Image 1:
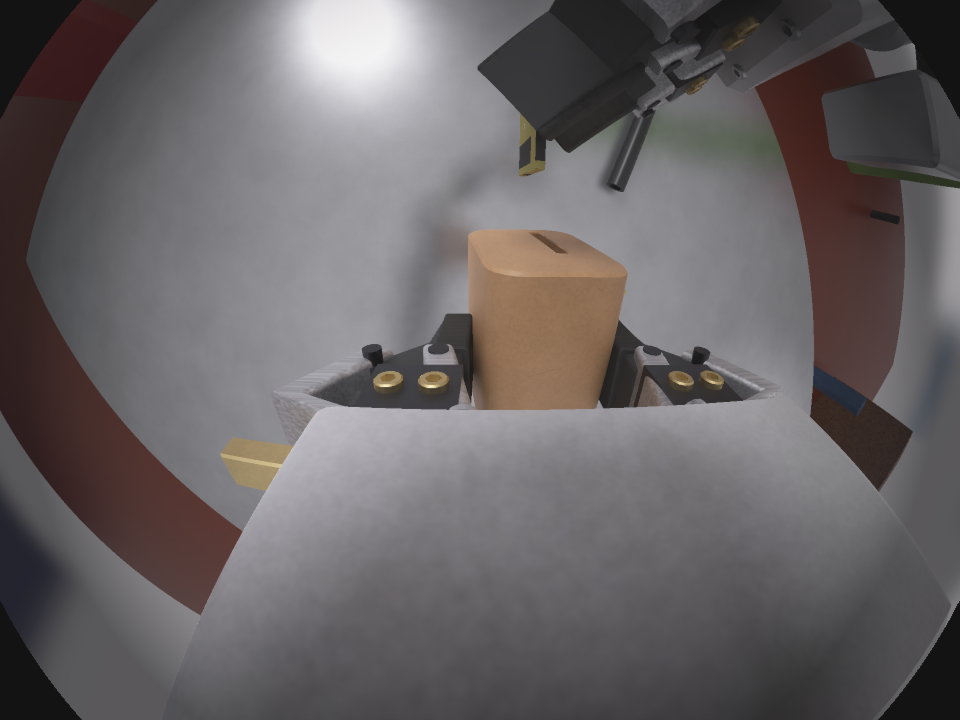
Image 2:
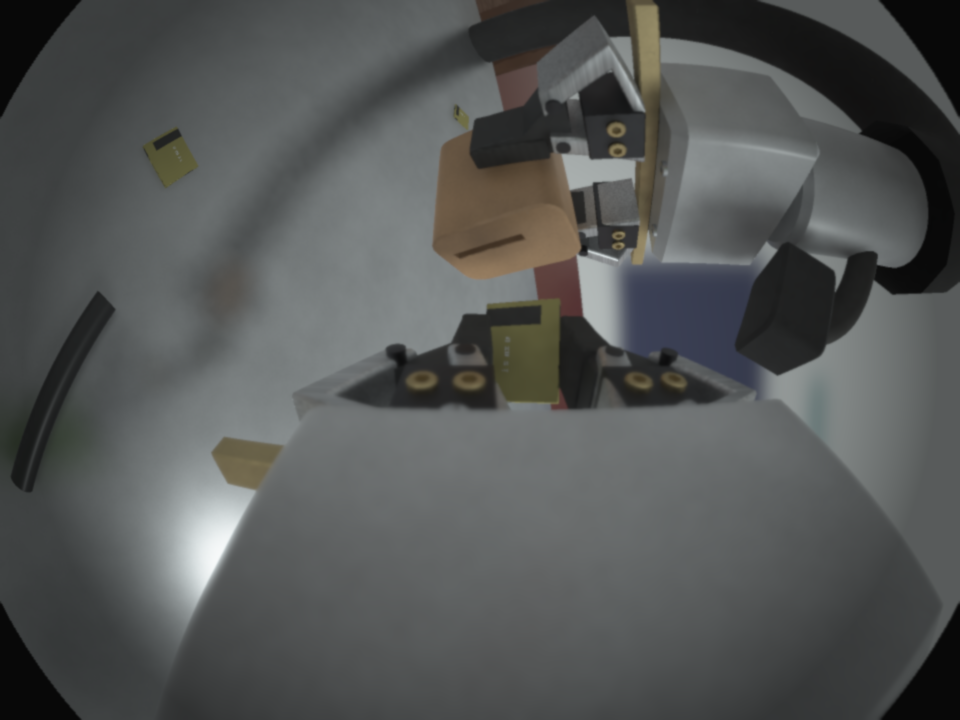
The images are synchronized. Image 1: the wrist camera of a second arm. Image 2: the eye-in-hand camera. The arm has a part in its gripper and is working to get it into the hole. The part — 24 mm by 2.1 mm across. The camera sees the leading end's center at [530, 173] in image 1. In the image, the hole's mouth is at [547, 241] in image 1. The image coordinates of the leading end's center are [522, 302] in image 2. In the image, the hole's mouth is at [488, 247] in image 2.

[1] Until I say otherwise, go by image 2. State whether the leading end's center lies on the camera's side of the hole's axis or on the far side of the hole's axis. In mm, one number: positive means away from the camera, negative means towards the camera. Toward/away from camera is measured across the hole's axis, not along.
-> +4.3
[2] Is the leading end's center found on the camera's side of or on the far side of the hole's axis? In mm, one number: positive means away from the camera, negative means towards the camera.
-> +4.3
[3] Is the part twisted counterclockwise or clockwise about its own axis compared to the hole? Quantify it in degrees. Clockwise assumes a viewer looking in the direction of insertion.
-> 7 degrees clockwise
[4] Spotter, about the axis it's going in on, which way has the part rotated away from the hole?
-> Clockwise
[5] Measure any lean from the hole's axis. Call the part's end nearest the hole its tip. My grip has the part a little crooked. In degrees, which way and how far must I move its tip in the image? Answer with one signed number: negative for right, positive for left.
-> 5°
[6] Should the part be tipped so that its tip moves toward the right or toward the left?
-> Its tip should move toward the left.
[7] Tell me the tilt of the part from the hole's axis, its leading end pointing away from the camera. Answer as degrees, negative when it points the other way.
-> -1
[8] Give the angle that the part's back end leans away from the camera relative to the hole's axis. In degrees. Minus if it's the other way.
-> +1
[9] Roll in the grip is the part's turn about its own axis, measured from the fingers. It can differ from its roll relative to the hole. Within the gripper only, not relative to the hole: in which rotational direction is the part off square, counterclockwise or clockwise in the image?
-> Counterclockwise
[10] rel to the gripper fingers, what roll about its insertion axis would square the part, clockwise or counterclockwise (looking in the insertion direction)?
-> clockwise
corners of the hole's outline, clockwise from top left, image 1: [529, 232], [539, 232], [569, 253], [557, 252]
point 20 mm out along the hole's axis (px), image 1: [551, 170]
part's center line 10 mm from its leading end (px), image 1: [531, 133]
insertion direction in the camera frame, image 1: [-0.01, 0.84, 0.54]
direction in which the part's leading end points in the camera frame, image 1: [-0.01, 0.88, 0.47]
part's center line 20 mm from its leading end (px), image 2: [520, 363]
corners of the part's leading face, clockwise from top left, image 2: [486, 303], [559, 298], [560, 300], [489, 305]
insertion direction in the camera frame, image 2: [-0.01, -0.97, 0.25]
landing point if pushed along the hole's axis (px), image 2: [519, 252]
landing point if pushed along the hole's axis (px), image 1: [526, 247]
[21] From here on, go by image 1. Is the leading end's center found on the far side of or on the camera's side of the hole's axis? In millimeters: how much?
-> 10.0 mm to the camera's side
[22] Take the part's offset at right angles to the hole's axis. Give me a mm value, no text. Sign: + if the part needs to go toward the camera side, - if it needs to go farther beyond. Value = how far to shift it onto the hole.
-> -10.0
